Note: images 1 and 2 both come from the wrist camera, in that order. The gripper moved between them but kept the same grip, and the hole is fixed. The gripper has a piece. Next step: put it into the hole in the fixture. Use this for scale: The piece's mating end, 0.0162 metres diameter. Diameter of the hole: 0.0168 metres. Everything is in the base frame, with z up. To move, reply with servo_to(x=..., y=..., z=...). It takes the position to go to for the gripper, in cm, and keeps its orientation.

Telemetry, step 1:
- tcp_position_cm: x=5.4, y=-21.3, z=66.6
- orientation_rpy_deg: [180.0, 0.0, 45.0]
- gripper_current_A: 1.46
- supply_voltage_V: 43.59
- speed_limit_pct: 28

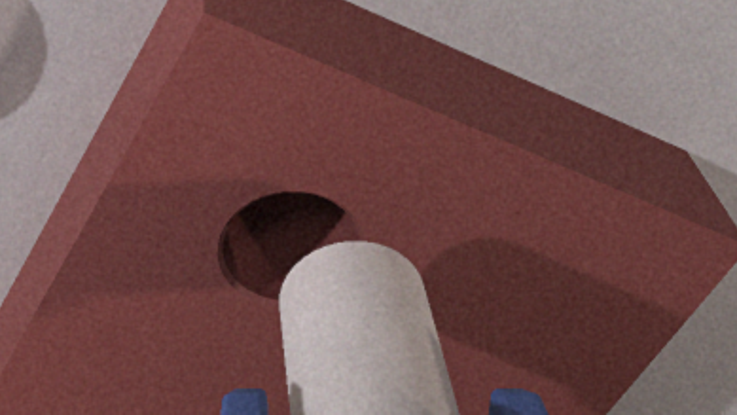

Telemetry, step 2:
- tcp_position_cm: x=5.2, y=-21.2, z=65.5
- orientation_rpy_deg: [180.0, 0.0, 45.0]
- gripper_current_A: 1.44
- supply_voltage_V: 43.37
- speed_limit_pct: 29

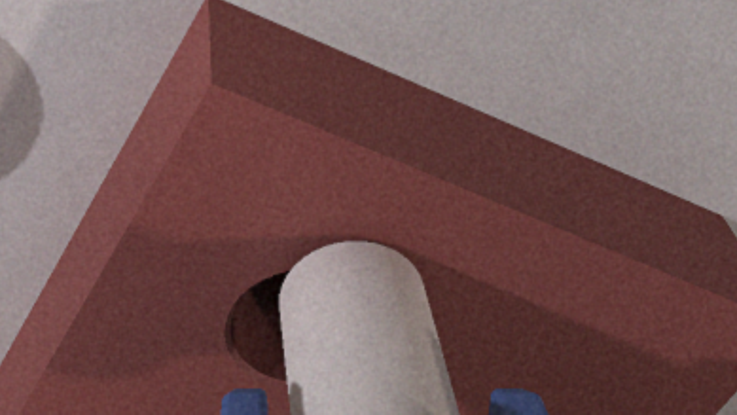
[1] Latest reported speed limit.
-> 29%

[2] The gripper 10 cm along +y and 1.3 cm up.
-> servo_to(x=5.2, y=-11.2, z=66.8)

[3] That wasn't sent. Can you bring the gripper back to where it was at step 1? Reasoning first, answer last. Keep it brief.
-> Now at x=5.2, y=-21.2, z=65.5
Move by x=0.2, y=-0.1, z=1.1
x: 5.2 + 0.2 = 5.4
y: -21.2 - 0.1 = -21.3
z: 65.5 + 1.1 = 66.6
Answer: servo_to(x=5.4, y=-21.3, z=66.6)
